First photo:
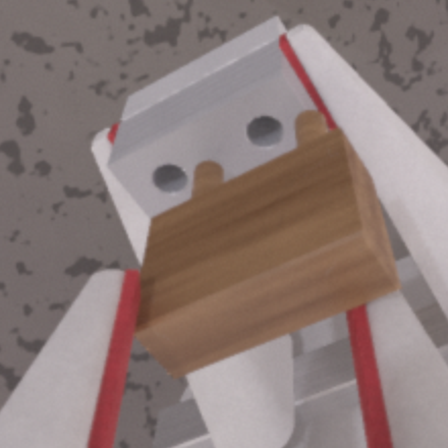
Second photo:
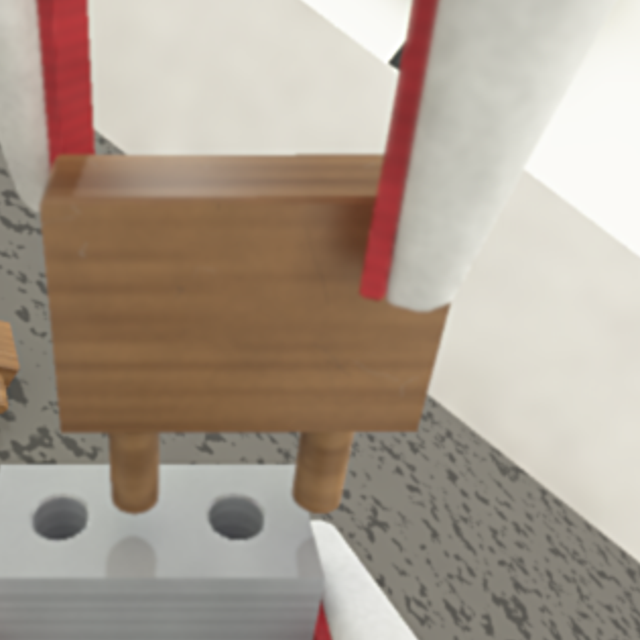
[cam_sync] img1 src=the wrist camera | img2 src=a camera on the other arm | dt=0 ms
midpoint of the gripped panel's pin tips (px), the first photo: (258, 146)
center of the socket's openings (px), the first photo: (216, 156)
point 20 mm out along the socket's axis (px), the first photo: (209, 241)
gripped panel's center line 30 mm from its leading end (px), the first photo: (261, 292)
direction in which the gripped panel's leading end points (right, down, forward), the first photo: [0.03, -0.47, 0.88]
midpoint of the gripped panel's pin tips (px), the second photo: (224, 500)
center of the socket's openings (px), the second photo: (148, 516)
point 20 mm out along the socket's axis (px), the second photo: (148, 349)
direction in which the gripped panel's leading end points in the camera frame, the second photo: [0.00, 0.84, 0.54]
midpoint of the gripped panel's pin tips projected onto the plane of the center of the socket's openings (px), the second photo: (223, 518)
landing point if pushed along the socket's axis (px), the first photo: (258, 137)
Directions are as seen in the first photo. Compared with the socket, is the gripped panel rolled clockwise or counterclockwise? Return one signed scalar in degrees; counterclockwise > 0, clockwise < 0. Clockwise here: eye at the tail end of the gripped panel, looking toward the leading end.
0
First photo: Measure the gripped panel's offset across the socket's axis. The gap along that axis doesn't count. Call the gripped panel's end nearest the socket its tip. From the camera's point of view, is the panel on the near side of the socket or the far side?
The near side.
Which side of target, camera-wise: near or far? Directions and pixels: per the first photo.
Near.
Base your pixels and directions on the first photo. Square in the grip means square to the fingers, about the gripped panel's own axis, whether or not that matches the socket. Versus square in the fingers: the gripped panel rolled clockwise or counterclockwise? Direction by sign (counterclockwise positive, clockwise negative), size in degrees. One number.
31
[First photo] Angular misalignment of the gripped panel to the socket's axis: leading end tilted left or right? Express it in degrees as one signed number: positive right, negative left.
0
